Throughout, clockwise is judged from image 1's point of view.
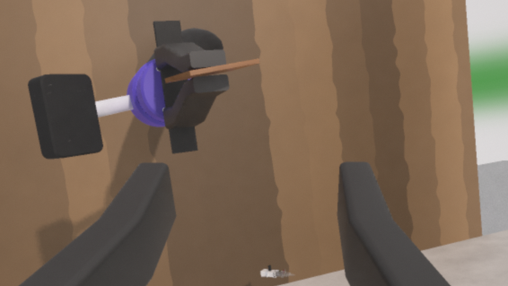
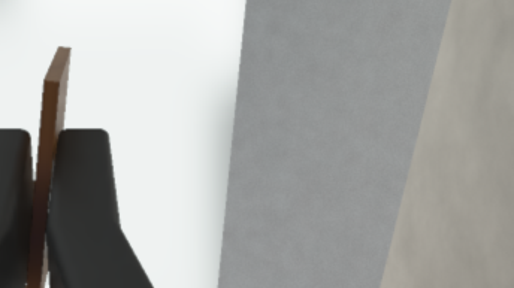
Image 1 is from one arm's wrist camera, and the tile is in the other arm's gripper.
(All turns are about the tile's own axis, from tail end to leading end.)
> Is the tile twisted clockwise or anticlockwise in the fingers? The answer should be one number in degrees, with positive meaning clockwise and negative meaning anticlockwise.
-7
